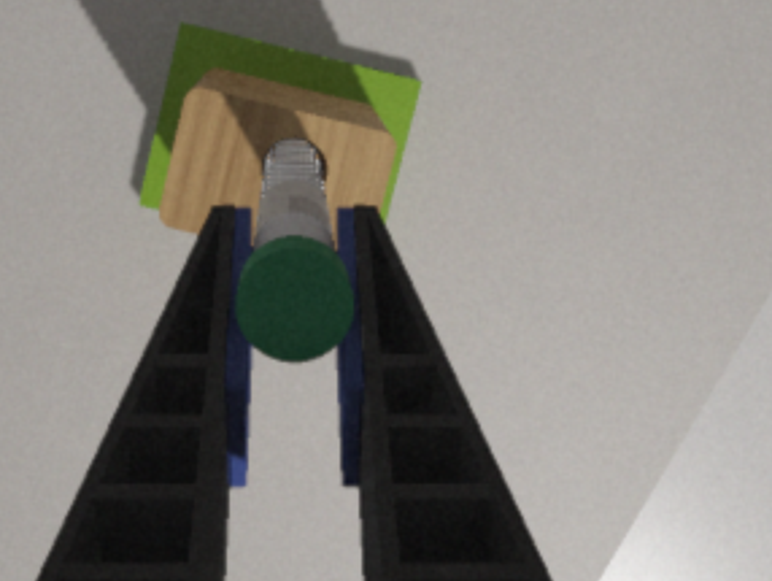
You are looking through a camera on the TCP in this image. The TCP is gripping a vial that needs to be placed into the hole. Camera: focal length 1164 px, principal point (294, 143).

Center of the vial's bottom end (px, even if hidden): (292, 165)
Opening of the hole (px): (294, 170)
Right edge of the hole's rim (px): (327, 170)
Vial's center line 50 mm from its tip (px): (293, 214)
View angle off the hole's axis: 9 degrees
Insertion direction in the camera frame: [0.00, -0.14, 0.99]
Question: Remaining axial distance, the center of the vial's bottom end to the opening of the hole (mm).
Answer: Unclear when looking along the axis: about 0 to 12 mm. A look from the side would help.
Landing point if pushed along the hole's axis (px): (292, 165)
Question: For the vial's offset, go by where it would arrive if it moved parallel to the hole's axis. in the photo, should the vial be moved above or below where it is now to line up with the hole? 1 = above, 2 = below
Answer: 2
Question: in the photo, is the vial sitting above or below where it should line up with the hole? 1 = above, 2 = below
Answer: 1
